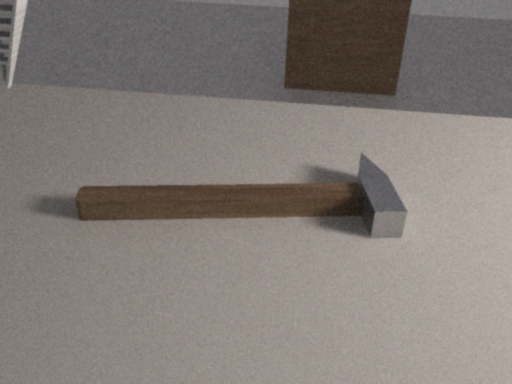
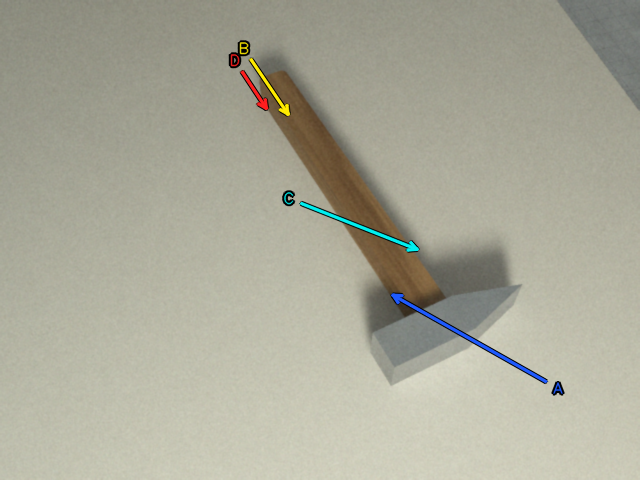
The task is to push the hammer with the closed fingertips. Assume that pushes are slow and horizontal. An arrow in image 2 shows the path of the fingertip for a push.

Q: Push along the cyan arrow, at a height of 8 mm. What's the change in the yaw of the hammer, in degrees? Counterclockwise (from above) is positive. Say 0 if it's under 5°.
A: -29
